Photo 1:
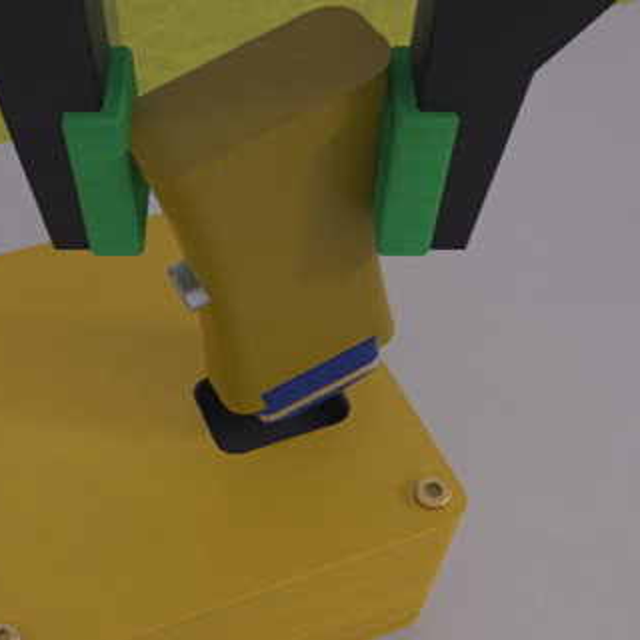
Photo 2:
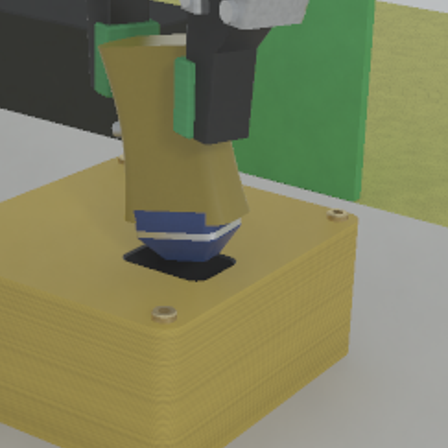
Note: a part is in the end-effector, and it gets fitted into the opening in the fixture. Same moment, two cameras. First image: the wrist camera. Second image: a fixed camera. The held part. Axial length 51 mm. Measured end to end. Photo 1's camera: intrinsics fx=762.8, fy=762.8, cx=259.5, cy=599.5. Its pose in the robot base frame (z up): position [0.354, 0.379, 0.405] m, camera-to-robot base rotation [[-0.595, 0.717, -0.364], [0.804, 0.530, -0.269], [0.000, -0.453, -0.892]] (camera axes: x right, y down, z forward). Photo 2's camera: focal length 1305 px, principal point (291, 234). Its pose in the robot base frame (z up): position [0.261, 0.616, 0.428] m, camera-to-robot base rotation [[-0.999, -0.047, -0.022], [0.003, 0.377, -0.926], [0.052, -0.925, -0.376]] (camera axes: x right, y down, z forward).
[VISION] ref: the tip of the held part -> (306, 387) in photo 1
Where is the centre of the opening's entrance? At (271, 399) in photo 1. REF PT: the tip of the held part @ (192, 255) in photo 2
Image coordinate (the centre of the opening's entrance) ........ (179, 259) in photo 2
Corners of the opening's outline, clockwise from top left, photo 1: (191, 384), (314, 348), (353, 415), (224, 456)
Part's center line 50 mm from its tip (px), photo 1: (253, 97)
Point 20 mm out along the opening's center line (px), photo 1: (273, 307)
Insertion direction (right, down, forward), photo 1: [0.00, 0.45, 0.89]
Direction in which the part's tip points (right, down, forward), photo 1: [0.17, 0.38, 0.91]
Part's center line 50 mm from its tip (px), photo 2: (162, 44)
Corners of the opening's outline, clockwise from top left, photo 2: (119, 257), (161, 237), (239, 260), (199, 282)
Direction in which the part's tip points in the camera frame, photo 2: [0.11, 0.95, 0.29]
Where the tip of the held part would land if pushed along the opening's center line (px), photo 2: (192, 267)
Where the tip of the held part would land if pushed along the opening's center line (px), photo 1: (305, 400)
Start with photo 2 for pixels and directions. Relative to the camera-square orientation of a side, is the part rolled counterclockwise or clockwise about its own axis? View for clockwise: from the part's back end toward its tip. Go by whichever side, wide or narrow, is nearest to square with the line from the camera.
Clockwise
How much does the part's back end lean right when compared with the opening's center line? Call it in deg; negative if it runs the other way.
-9.1
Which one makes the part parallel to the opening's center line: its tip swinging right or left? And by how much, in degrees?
Left, 9.1 degrees
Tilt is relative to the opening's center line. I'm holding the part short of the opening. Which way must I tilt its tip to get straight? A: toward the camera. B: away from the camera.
B
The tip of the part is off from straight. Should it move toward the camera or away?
away
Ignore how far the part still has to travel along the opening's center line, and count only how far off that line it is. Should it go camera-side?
No.
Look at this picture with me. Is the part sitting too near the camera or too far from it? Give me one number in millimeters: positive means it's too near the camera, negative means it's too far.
+5.0 mm
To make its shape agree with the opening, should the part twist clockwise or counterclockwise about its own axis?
Clockwise
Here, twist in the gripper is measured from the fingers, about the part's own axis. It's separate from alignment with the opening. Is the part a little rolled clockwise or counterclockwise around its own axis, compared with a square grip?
Counterclockwise
